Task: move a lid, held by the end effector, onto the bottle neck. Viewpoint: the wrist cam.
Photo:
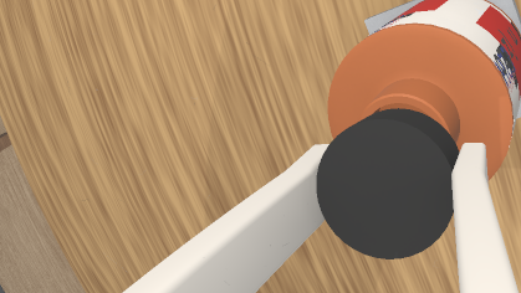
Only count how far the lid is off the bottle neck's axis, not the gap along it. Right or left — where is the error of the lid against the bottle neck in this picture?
Right
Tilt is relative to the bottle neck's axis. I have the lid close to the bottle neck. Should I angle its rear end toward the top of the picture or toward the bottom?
Bottom
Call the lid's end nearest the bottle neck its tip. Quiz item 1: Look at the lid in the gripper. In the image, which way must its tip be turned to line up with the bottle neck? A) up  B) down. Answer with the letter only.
A
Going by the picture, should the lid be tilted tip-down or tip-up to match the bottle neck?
tip-up
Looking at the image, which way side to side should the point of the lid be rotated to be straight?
Right
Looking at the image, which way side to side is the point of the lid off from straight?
Left
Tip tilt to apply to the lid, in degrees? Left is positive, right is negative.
-5°
